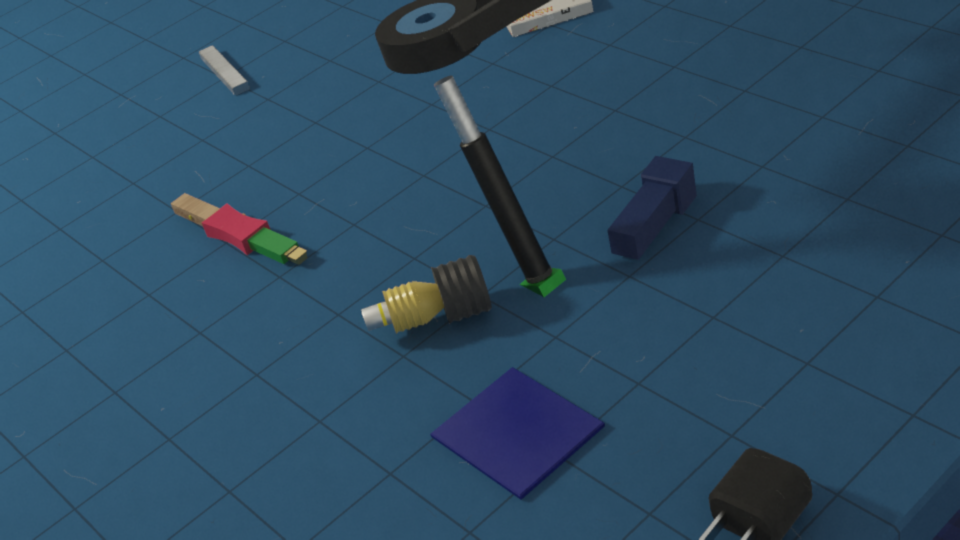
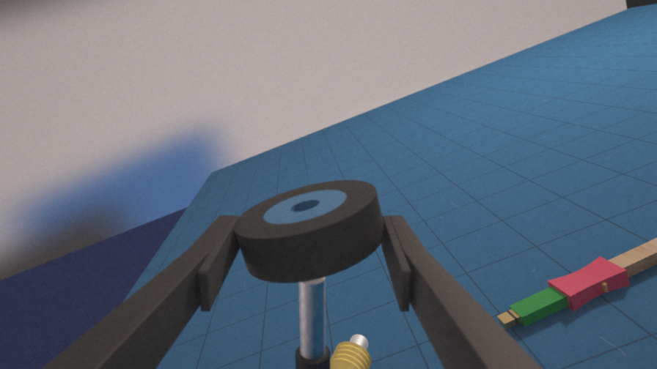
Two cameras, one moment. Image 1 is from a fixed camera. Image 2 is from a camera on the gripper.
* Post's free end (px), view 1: [443, 80]
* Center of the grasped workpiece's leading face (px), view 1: [435, 47]
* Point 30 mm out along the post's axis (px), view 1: [413, 19]
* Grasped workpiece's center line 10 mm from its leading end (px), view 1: [428, 27]
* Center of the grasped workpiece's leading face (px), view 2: [316, 246]
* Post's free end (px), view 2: [311, 278]
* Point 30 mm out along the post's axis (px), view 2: [310, 195]
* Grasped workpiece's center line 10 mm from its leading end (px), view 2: [308, 219]
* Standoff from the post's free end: 13.9 mm
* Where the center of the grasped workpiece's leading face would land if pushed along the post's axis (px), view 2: [316, 284]
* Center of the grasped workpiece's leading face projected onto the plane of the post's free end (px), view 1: [449, 75]
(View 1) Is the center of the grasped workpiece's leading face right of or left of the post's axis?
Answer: Right
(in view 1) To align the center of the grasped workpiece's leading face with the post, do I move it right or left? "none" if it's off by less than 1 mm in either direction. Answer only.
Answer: Left
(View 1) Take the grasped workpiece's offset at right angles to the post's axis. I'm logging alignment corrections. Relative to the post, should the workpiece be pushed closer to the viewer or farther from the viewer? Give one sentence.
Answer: It should be pushed closer to the viewer.
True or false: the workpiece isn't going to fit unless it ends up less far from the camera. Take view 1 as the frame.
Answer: True
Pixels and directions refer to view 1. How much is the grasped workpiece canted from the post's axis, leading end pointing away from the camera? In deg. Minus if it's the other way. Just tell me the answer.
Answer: +12
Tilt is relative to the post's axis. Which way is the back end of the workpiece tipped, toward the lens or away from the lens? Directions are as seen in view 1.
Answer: Toward the lens
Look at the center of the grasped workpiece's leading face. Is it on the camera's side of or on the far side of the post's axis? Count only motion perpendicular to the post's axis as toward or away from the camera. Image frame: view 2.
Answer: Camera's side
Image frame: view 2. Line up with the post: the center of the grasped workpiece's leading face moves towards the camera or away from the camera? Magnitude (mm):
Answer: 4.8 mm away
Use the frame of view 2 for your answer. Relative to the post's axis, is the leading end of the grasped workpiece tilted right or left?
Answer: Right
